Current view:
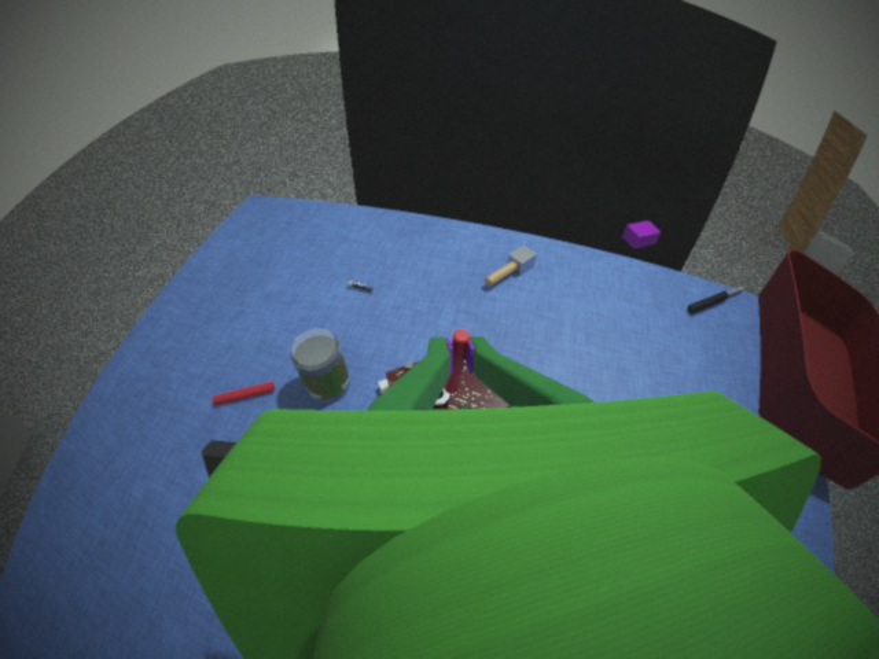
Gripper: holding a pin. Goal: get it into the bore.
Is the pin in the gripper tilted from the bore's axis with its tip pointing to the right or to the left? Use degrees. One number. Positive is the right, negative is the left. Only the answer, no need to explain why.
-4
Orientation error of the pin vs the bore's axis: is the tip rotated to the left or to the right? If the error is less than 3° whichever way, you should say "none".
Left
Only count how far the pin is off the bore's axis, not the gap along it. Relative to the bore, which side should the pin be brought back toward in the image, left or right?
Left
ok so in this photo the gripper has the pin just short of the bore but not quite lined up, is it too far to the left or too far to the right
too far to the right
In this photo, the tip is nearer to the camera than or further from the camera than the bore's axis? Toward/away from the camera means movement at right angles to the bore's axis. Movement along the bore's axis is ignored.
Nearer
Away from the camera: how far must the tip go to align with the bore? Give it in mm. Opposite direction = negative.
4
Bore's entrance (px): (437, 393)
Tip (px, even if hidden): (450, 388)
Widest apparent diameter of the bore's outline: 14 px
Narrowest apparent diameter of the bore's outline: 12 px
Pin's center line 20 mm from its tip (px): (454, 369)
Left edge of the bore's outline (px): (430, 393)
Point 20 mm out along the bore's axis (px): (437, 374)
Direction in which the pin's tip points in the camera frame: [-0.08, 0.59, 0.80]
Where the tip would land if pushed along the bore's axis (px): (449, 400)
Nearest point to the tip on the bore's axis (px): (437, 380)
